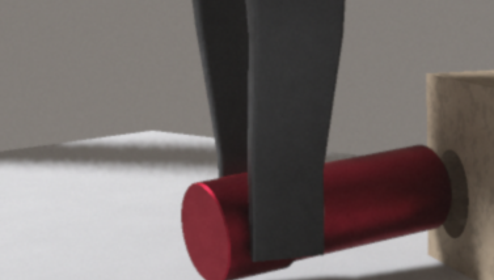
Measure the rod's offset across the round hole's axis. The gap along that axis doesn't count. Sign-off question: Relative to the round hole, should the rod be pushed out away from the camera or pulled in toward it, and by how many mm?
In toward the camera, 7.9 mm
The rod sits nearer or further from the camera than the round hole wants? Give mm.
Further, 7.9 mm.
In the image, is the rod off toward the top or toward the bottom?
Top
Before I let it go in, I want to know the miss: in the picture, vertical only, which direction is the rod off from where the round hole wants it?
Up
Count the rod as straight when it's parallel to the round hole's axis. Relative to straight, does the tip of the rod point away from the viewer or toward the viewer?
away
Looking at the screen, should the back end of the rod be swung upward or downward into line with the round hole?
upward
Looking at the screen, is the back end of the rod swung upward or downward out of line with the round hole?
downward
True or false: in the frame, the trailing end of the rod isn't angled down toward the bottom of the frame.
False
